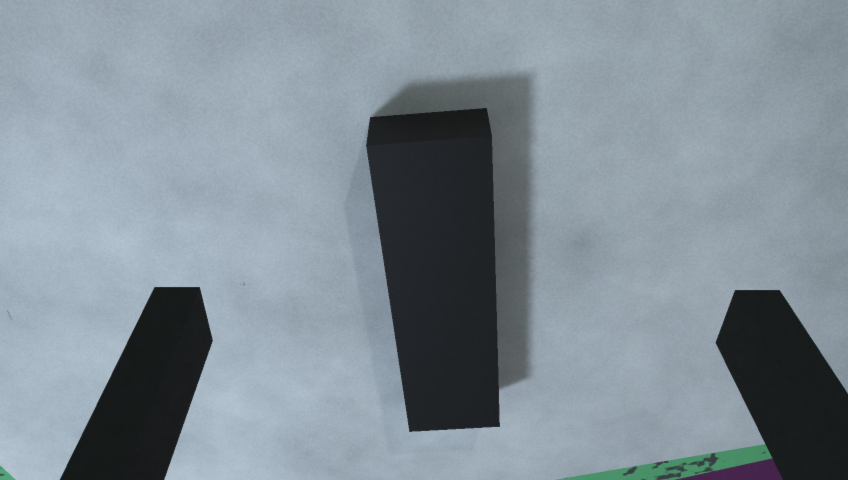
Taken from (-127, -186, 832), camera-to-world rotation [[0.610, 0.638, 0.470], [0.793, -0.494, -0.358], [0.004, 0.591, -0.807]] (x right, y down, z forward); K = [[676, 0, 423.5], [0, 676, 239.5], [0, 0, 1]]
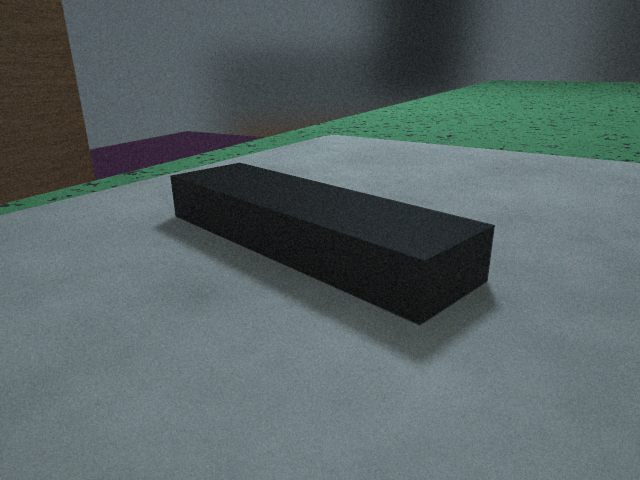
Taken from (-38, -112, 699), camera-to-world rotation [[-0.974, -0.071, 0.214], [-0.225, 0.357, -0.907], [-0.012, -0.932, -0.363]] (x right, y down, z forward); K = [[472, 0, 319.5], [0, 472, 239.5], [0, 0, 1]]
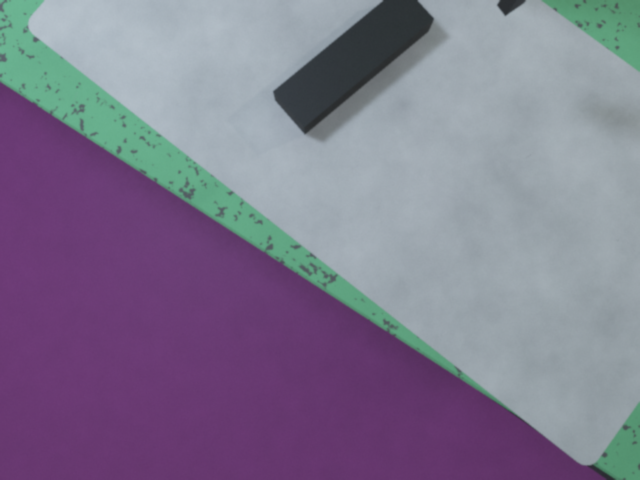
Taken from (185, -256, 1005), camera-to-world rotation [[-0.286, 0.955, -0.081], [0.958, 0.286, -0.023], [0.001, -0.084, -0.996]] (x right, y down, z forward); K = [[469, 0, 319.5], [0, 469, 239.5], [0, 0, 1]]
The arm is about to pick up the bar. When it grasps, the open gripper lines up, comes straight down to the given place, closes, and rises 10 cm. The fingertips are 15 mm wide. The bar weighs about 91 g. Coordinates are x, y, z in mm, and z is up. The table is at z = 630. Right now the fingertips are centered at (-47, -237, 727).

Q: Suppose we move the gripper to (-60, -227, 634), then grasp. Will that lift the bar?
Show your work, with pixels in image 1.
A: Open fingertips: (273, 61) and (622, 64)
Their height above the table: 4 mm
Way in: clear.
Between the pads: nothing. They close 9 mm to the side of it.
Answer: No
